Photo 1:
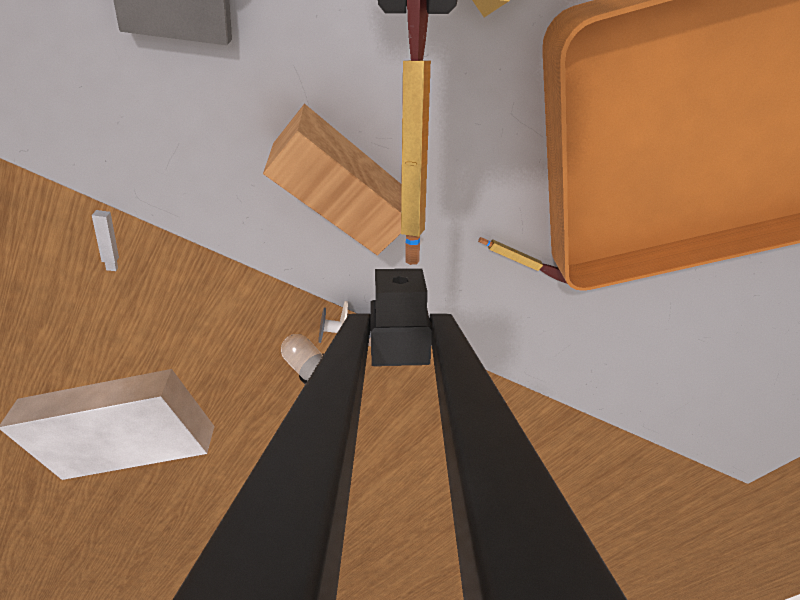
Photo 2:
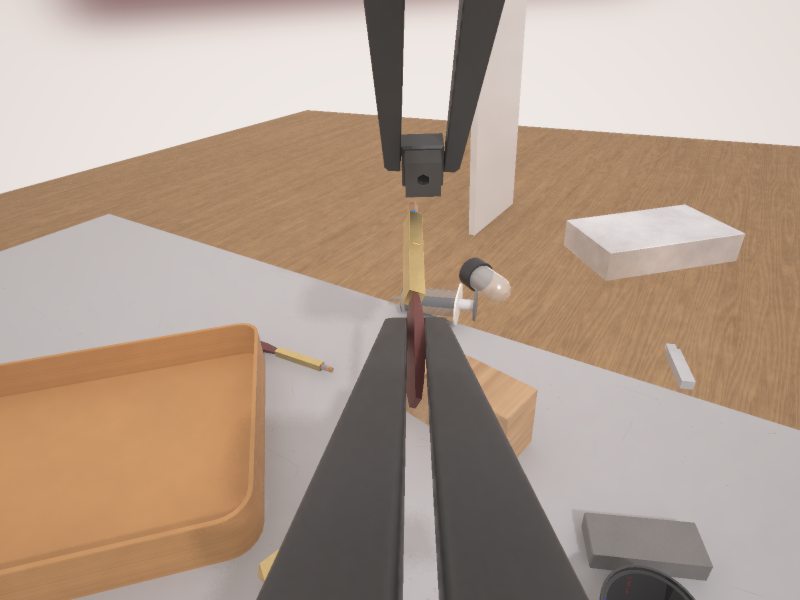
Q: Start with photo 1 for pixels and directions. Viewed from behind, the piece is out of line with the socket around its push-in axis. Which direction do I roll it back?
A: Counterclockwise

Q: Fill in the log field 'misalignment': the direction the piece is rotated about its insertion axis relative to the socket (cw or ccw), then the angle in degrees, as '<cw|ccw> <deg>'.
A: cw 22.0

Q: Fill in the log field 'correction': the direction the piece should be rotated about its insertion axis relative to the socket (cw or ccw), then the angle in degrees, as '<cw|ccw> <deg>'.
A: ccw 22.0

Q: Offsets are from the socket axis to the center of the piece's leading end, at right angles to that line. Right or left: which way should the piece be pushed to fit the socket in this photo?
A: It should be pushed to the left.

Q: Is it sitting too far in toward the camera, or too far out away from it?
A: Too far out away from it

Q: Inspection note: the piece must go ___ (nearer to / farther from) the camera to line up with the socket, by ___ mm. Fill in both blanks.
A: Nearer to, 11 mm
